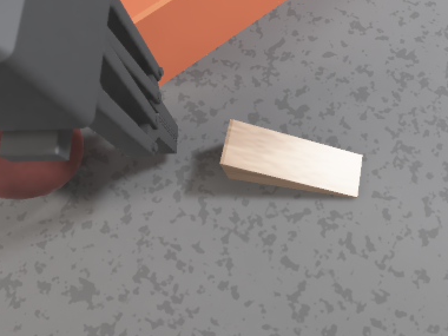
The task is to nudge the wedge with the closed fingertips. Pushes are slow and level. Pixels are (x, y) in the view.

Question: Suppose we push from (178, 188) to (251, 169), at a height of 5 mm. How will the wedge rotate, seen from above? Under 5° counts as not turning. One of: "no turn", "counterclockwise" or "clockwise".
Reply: no turn
